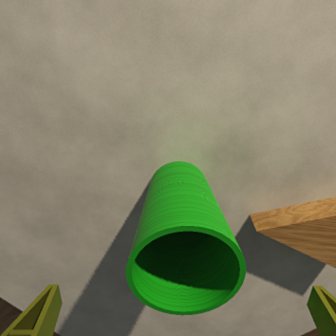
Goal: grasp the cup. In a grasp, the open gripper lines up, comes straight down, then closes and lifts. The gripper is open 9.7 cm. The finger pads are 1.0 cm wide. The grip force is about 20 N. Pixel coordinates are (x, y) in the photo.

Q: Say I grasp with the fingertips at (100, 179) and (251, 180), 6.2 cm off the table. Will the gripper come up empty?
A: Yes.
